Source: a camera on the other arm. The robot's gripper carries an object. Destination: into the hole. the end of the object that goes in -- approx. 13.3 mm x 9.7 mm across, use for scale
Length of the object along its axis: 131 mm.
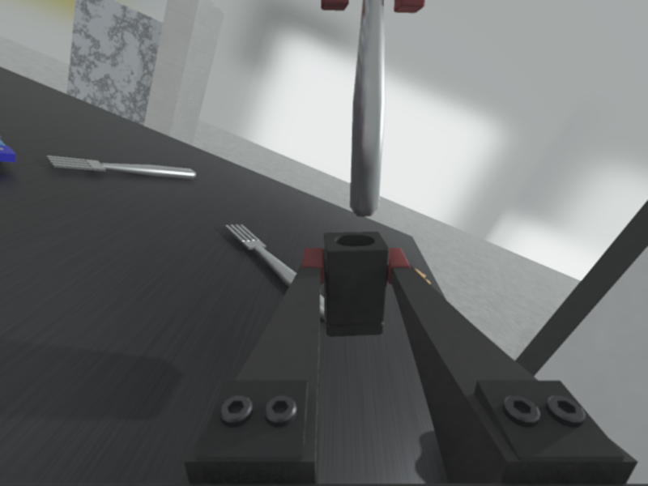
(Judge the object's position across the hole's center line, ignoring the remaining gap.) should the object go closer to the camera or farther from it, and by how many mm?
closer to the camera, 4.9 mm
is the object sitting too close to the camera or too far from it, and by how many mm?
too far from the camera, 4.9 mm
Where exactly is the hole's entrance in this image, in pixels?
(354, 240)
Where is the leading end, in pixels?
(363, 214)
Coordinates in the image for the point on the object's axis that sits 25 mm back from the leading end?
(366, 158)
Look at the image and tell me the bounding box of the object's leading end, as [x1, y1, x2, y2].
[355, 213, 372, 216]
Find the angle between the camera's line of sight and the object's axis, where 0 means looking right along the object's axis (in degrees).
74
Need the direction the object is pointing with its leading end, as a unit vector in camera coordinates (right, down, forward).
[0.00, 0.93, 0.36]
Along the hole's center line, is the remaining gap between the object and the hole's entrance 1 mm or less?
no
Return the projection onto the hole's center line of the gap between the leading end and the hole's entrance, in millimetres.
10.6
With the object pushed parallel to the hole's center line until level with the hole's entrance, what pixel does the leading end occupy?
(362, 236)
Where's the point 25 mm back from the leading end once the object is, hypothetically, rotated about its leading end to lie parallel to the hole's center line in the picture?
(366, 158)
